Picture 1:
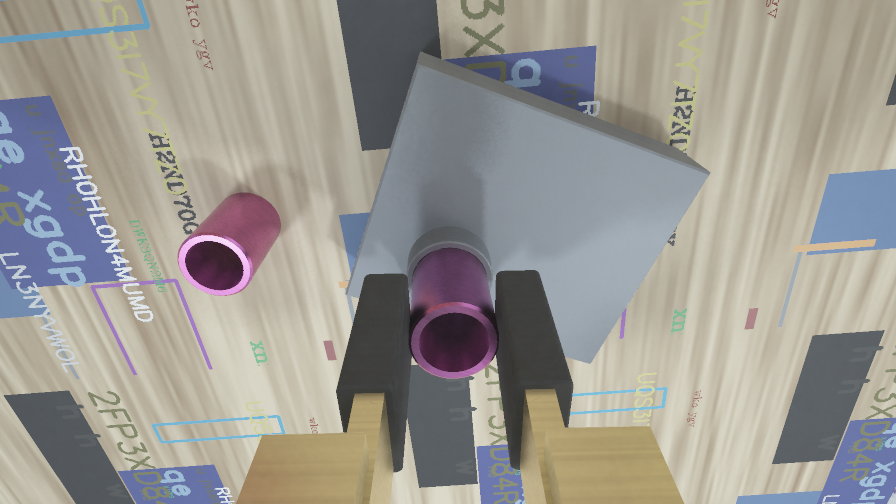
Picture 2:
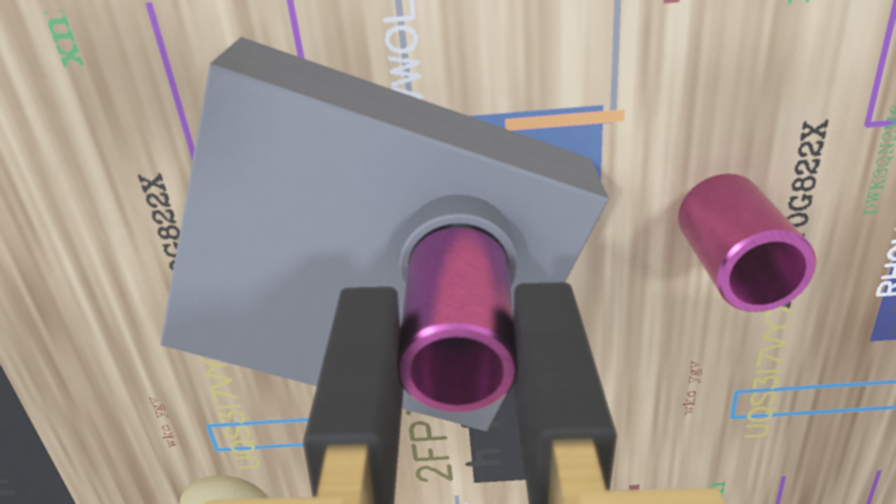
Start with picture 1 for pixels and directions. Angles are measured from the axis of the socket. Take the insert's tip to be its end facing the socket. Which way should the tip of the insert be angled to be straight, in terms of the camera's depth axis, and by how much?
Toward the camera, 4°
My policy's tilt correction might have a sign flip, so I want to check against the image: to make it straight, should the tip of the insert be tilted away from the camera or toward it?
The tip should be tilted toward the camera.
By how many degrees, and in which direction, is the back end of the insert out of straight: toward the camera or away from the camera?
4°, toward the camera
